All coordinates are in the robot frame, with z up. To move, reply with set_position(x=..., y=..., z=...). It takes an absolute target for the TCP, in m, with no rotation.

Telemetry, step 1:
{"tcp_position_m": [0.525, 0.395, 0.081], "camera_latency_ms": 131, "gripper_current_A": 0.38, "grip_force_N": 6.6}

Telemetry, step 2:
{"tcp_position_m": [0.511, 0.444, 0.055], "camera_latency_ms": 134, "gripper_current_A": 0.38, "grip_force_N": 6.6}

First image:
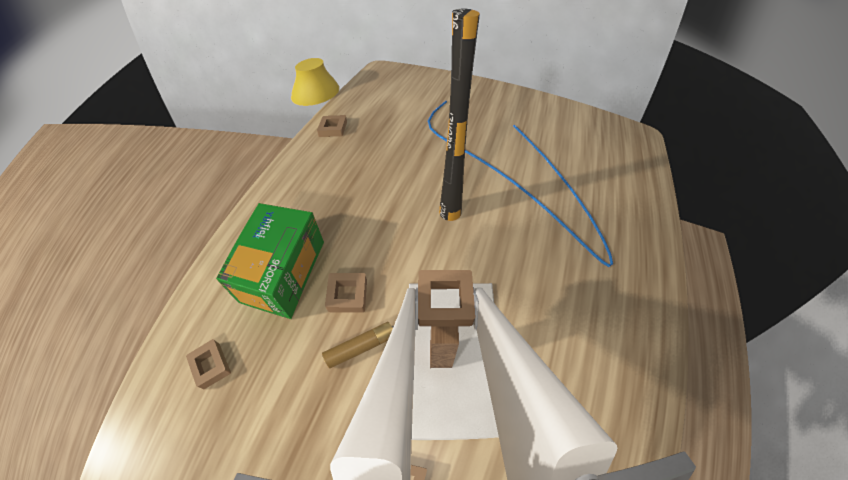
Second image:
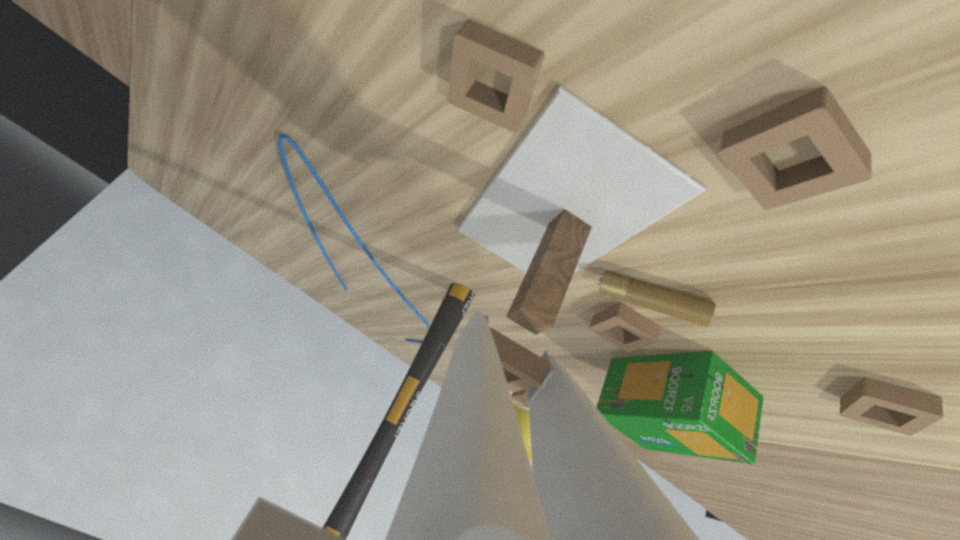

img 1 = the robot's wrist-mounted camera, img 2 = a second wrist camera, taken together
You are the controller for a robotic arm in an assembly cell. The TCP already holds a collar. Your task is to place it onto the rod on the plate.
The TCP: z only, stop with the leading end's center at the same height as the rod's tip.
set_position(x=0.511, y=0.444, z=0.046)
